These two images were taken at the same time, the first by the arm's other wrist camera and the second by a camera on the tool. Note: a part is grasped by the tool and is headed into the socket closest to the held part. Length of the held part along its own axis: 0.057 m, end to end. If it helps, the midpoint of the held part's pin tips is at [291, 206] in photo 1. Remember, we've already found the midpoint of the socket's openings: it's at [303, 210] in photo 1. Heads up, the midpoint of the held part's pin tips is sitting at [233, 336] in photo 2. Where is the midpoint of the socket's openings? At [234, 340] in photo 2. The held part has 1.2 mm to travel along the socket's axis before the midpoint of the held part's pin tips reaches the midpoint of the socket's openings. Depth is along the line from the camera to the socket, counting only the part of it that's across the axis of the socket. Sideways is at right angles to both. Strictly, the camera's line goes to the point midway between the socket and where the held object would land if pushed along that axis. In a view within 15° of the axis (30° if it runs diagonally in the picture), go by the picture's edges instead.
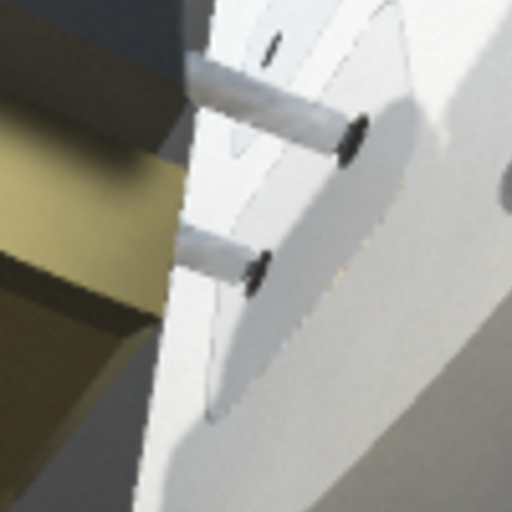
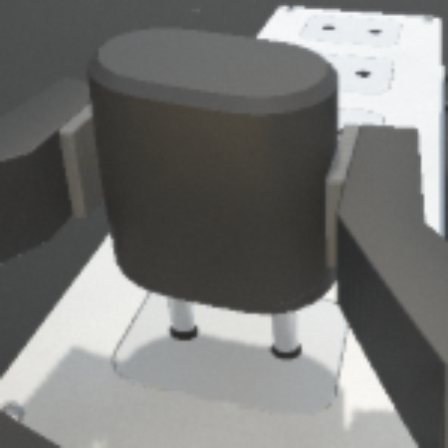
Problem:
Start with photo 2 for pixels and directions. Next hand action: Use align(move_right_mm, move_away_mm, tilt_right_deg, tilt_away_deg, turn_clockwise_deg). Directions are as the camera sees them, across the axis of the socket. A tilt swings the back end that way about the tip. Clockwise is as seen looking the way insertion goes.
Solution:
align(0.0, 0.0, 0, 0, -1)

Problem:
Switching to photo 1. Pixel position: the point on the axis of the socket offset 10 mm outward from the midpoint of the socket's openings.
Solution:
[204, 172]

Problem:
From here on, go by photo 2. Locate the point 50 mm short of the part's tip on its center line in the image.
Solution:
[212, 101]

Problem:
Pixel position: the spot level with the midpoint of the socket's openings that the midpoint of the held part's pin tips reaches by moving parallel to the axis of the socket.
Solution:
[234, 340]

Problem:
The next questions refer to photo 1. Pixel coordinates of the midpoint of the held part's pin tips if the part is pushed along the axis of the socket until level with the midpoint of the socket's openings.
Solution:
[303, 210]
